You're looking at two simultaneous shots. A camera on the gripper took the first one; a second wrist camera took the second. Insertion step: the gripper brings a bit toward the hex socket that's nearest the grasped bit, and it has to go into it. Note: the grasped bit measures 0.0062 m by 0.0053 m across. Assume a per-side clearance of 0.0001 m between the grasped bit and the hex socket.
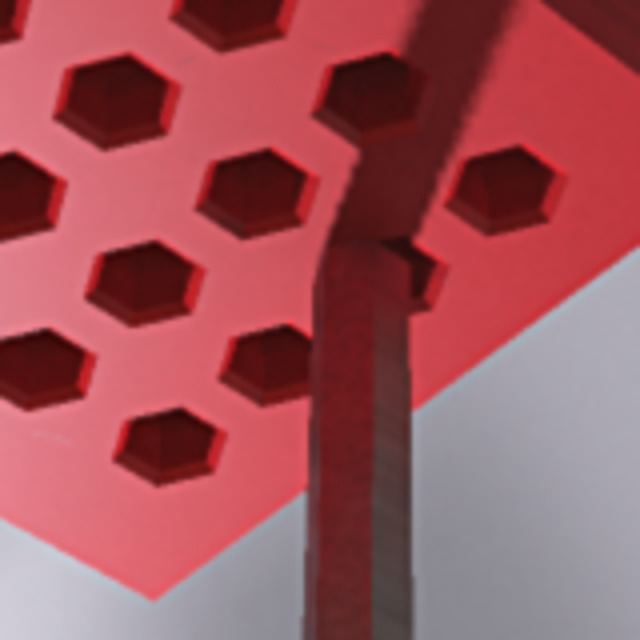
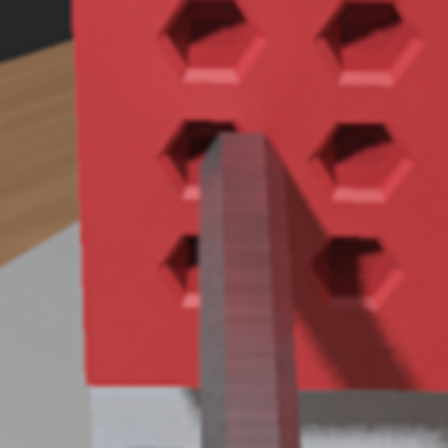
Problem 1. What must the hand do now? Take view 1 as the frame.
Swing the bit's tail end 4.2° to the right and 2.9° nearer to the camera, pivoting on its leading end. Shift the bit 1.6 mm to the right and 1.7 mm further from the camera. Then guide it straight in.
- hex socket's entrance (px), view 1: (388, 280)
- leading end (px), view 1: (361, 267)
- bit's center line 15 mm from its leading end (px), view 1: (359, 471)
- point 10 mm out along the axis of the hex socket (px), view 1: (400, 405)
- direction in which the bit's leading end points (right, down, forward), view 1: [0.00, -0.61, 0.79]
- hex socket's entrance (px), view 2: (209, 159)
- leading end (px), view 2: (241, 162)
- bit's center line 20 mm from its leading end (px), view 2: (246, 309)
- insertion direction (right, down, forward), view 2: [-0.01, -0.64, 0.77]
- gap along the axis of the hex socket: 0.4 mm
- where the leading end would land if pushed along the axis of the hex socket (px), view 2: (241, 159)
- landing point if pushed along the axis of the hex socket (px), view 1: (361, 263)
